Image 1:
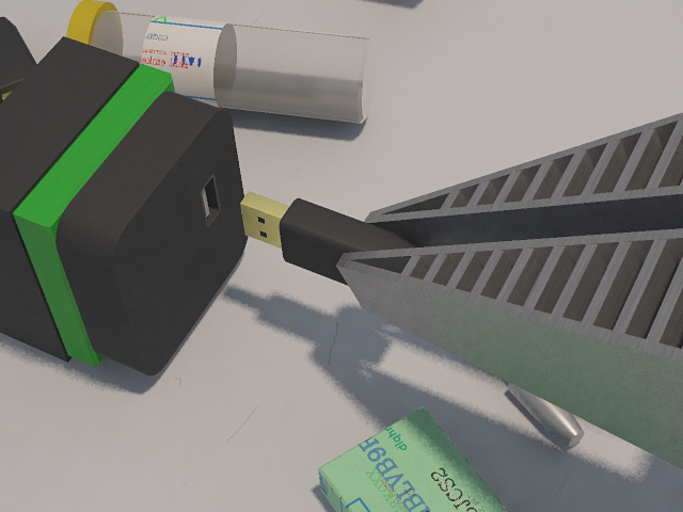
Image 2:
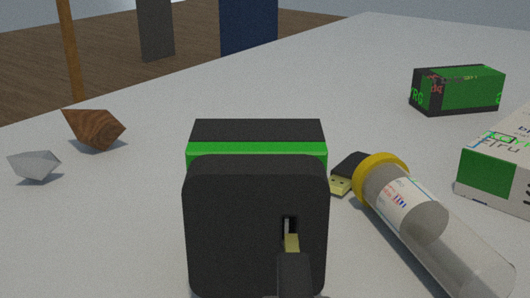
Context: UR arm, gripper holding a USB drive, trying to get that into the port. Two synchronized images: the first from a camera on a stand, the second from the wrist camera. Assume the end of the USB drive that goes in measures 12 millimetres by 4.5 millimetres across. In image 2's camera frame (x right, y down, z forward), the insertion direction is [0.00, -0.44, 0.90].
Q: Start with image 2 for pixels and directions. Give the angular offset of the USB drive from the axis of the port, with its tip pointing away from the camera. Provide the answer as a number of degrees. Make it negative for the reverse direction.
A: 0
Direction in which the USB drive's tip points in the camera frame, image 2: [0.00, -0.44, 0.90]
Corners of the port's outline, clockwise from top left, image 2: (282, 216), (296, 216), (295, 245), (281, 245)
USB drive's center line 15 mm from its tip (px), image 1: (301, 233)
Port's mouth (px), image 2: (289, 231)
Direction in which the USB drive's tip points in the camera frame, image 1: [-0.89, -0.34, 0.32]
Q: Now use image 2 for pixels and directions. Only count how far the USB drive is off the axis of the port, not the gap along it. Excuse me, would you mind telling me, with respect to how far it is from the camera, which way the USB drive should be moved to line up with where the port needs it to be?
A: Farther from the camera
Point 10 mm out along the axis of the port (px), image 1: (245, 214)
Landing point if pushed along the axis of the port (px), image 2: (289, 229)
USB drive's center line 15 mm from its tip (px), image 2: (292, 277)
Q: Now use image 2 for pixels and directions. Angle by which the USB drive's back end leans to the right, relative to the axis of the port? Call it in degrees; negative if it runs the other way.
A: 0
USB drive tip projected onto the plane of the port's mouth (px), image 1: (209, 199)
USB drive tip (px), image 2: (290, 247)
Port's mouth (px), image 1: (210, 201)
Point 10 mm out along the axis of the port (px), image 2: (290, 248)
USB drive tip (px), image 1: (246, 213)
